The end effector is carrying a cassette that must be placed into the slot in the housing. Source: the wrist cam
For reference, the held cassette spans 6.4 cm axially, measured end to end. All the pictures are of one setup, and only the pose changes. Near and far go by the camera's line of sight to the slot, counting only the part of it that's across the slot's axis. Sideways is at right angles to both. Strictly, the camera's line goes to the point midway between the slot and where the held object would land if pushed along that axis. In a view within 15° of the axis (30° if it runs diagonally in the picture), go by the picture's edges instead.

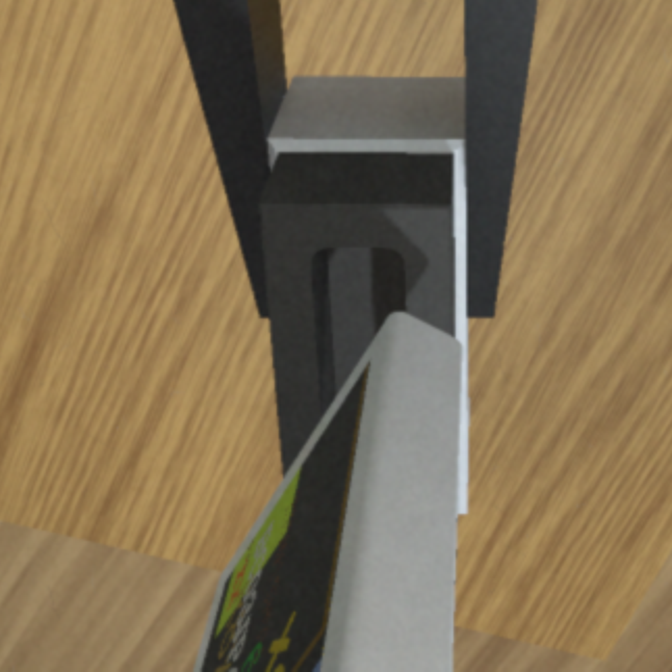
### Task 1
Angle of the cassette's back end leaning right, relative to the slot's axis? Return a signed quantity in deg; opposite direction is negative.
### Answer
0
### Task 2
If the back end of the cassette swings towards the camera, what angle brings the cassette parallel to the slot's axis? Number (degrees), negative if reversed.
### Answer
-2
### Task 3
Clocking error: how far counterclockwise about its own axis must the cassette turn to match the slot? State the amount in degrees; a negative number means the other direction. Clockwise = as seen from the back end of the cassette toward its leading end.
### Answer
31
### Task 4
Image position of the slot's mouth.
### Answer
(365, 412)
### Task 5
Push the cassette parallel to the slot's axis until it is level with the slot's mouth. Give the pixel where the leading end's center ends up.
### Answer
(345, 411)
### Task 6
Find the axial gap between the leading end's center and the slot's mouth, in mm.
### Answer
12 mm

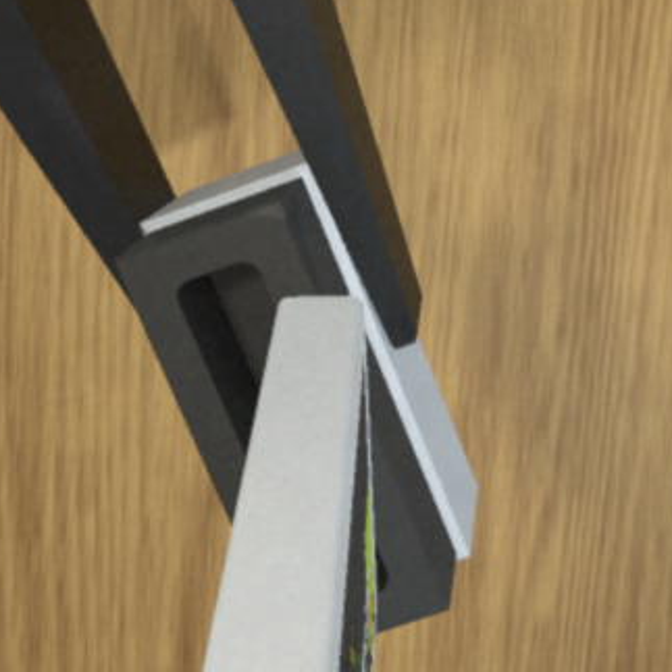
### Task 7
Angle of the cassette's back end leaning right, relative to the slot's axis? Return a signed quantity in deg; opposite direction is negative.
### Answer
11
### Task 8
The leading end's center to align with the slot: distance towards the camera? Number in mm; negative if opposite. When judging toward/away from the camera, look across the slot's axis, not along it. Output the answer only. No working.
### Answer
-5
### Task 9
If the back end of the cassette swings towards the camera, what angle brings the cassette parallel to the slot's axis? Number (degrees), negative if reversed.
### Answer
11
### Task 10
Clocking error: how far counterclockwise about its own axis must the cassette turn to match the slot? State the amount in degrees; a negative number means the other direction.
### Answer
21
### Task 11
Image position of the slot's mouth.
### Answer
(285, 440)
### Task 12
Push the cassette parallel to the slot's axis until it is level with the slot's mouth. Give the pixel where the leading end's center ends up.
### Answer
(345, 425)
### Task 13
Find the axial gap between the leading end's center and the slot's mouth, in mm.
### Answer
11 mm

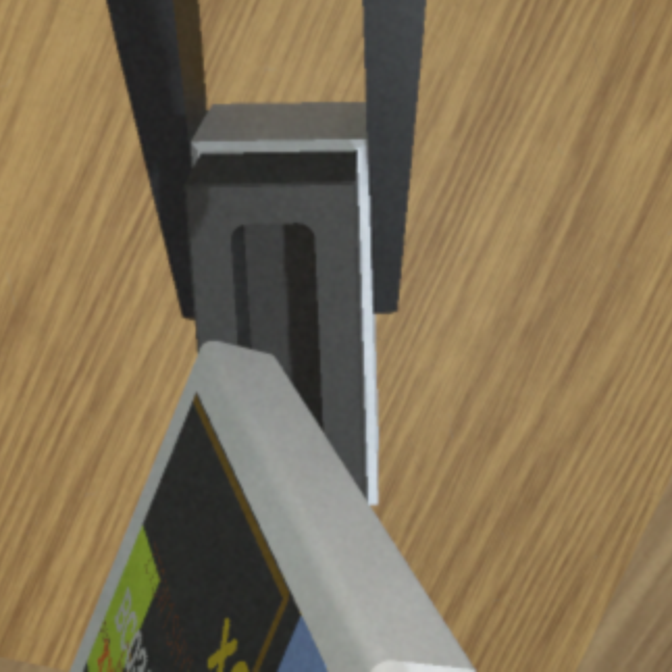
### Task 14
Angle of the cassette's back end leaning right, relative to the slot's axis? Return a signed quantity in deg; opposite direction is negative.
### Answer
19
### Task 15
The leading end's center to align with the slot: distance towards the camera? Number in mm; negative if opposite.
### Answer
6
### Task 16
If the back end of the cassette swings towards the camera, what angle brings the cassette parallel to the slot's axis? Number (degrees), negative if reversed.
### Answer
-6
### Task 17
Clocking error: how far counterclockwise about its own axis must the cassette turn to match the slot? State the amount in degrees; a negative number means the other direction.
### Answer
25
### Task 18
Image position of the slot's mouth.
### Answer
(280, 382)
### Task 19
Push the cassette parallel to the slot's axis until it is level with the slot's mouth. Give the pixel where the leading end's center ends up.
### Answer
(205, 402)
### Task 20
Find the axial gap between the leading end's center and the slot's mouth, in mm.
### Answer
31 mm

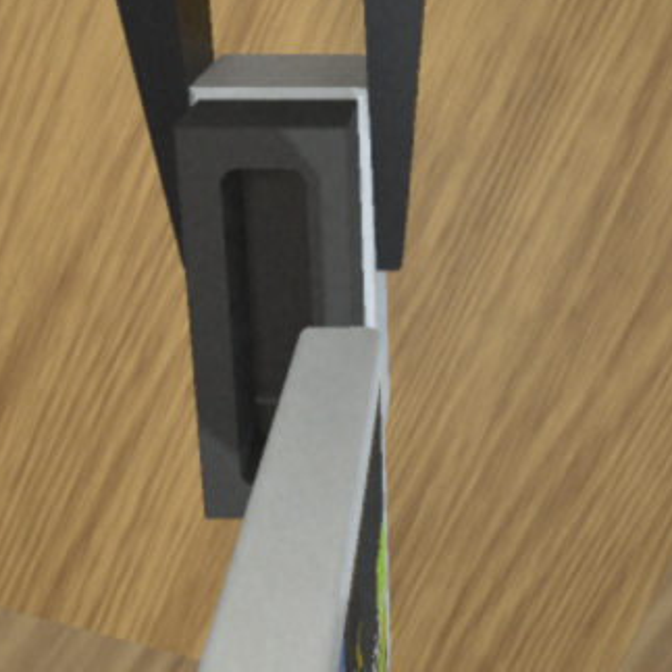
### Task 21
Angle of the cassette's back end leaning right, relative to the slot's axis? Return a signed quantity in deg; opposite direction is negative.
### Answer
0
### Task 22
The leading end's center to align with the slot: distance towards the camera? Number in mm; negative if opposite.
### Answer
7
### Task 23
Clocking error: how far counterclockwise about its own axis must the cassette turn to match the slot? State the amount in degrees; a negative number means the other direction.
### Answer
0
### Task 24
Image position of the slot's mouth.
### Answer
(271, 334)
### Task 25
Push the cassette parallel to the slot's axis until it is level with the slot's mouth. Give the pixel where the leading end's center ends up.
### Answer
(365, 400)
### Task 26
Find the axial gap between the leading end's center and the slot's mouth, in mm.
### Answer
26 mm

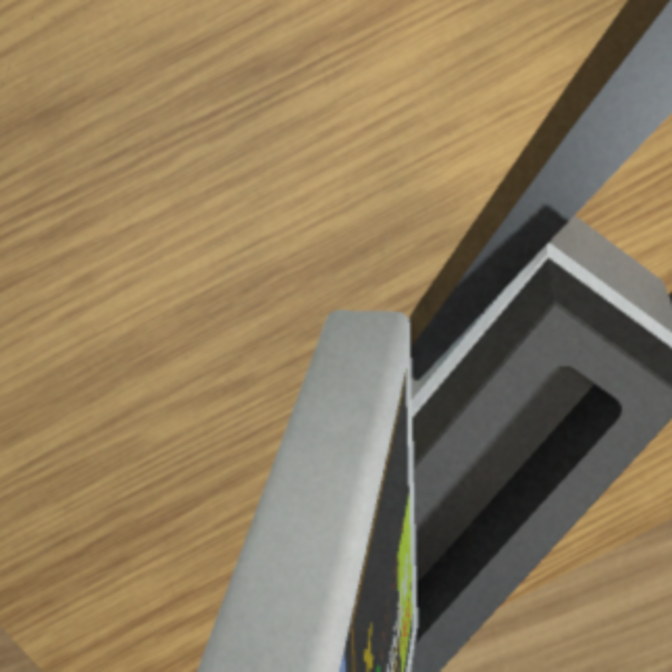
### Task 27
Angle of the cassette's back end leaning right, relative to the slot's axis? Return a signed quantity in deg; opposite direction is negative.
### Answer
-3
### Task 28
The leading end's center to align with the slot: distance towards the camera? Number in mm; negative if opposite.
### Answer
-12
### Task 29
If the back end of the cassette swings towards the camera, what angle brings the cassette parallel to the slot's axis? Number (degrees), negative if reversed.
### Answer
4
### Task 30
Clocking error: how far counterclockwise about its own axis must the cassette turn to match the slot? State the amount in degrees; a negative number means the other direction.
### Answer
-38
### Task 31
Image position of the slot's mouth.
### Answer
(481, 511)
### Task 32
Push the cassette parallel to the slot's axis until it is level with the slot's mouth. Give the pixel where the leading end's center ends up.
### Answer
(382, 430)
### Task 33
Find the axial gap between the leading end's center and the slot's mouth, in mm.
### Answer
12 mm
